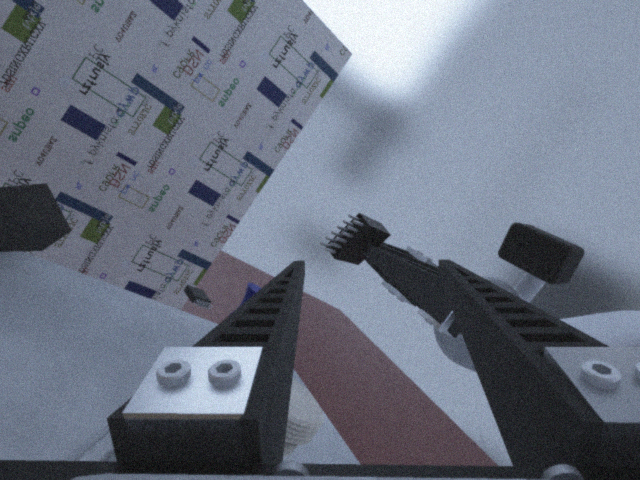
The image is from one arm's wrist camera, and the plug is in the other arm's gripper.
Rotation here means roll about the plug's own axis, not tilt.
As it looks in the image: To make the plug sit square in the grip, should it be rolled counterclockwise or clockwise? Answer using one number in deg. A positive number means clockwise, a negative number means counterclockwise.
-17
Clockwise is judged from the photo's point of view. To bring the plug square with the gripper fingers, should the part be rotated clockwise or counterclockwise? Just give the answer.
counterclockwise
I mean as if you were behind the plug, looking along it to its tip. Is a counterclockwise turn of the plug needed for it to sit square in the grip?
no
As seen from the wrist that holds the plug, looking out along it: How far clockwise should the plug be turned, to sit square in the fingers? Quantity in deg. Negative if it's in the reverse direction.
17
